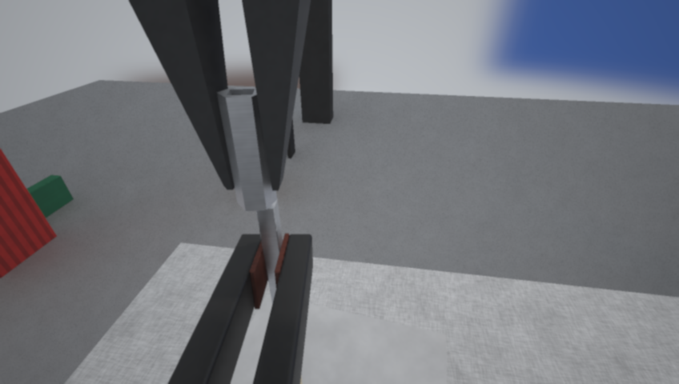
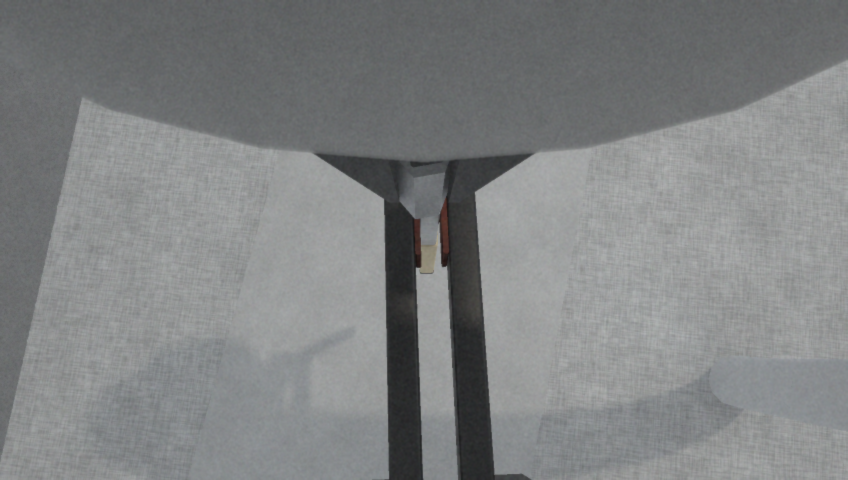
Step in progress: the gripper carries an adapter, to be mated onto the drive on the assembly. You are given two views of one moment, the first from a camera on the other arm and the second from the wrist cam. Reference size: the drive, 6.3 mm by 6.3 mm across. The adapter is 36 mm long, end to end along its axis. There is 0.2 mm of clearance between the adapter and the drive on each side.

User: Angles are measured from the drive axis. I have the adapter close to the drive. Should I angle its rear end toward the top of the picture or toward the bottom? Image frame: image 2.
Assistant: Bottom
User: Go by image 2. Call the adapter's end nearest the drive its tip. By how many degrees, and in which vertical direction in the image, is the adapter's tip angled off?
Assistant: 1.9° down
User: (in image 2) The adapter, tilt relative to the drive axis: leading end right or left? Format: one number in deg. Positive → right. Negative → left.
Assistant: -0.3
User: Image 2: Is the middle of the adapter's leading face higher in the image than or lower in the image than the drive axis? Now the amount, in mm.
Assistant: 3.2 mm lower
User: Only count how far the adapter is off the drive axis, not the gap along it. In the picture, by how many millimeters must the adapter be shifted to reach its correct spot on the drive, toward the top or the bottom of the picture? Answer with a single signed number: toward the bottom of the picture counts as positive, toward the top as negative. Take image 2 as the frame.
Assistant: -3.2 mm
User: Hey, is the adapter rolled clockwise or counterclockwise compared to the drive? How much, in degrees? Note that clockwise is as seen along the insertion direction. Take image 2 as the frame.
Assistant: 10.3° counterclockwise
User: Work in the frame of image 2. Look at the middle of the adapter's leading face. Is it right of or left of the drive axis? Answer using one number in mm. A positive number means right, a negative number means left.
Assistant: -2.0
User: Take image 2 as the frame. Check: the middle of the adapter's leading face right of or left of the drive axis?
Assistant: Left
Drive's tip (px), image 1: (266, 203)
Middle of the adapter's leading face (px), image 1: (257, 201)
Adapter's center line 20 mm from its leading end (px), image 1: (249, 145)
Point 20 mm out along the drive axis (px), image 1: (258, 150)
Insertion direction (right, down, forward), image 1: [0.00, 0.84, 0.54]
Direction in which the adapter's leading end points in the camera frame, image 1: [-0.01, 0.86, 0.51]
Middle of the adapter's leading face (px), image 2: (423, 197)
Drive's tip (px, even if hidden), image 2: (430, 188)
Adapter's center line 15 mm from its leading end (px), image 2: (423, 180)
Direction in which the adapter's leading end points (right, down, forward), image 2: [-0.01, 0.20, 0.98]
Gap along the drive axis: 2.8 mm
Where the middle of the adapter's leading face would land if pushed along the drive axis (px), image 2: (423, 199)
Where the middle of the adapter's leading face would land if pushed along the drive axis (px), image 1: (258, 208)
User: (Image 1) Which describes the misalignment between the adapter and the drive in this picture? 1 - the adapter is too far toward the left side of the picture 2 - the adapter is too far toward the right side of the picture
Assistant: 1
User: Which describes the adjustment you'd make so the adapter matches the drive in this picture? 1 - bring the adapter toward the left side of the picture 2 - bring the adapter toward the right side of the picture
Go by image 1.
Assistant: 2
